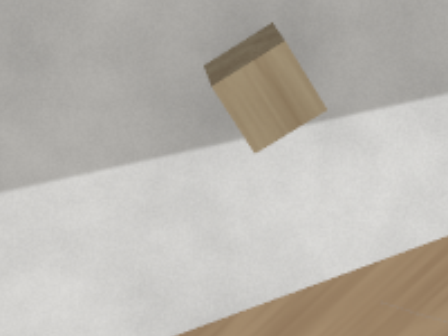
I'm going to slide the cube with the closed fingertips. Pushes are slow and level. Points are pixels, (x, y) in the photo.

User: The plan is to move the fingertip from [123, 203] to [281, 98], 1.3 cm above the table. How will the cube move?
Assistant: It slides, and turns counterclockwise by about 60° (seen from above).
